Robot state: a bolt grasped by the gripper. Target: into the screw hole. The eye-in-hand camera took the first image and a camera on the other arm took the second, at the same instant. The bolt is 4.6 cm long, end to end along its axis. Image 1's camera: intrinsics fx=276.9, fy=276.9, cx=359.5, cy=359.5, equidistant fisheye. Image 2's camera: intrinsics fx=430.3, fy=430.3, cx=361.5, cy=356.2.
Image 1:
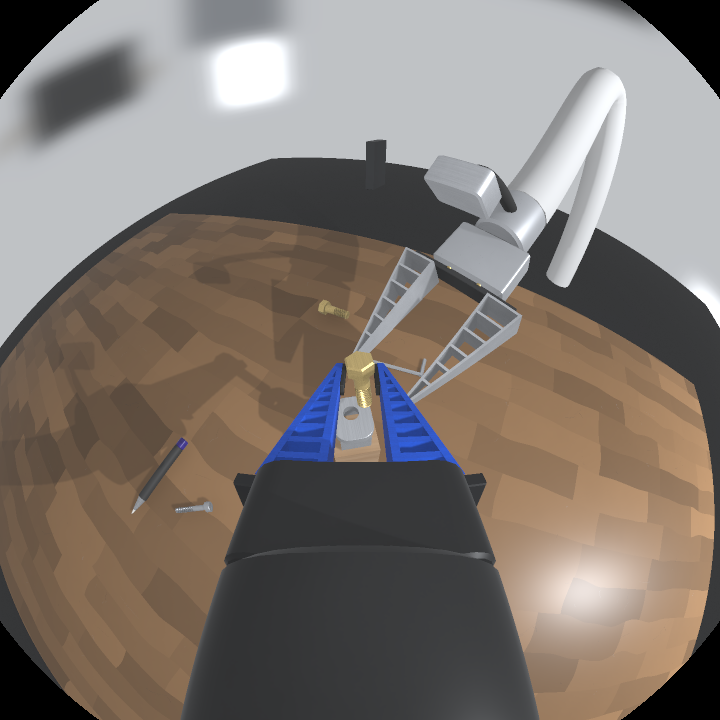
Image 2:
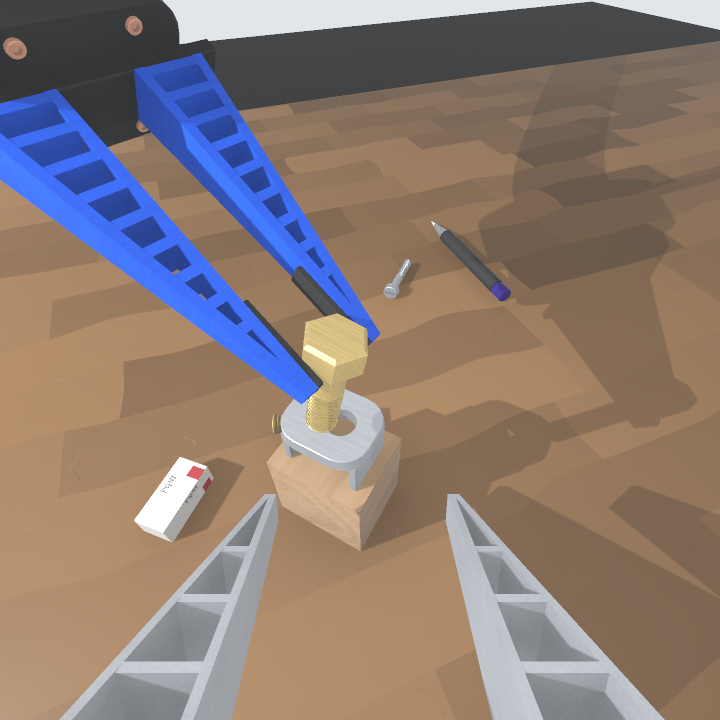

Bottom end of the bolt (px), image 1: (364, 402)
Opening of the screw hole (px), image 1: (350, 413)
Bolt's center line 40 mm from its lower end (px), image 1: (359, 365)
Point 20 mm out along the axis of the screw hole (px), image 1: (350, 401)
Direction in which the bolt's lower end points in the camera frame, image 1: [0.10, 0.73, 0.67]
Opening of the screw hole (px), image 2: (340, 422)
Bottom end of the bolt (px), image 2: (321, 420)
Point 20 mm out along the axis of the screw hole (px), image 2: (338, 392)
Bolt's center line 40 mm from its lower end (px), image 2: (334, 348)
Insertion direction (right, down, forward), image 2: [0.01, 0.68, 0.74]
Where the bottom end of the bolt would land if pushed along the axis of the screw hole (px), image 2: (324, 442)
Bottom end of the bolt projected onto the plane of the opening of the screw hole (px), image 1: (364, 411)

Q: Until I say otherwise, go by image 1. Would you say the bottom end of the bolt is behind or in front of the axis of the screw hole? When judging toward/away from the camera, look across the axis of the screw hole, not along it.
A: Behind

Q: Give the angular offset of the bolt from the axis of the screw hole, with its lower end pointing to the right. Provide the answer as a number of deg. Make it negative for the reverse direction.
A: 6

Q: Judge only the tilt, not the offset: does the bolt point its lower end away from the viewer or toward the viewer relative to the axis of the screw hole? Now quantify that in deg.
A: Toward, 9°

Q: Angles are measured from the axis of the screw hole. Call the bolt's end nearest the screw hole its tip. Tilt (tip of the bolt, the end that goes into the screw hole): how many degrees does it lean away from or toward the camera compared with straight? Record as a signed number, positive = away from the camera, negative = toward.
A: -9°

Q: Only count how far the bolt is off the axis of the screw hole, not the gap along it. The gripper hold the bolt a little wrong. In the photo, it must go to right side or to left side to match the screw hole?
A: Left side

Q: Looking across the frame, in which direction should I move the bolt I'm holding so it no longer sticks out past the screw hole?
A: To the left.
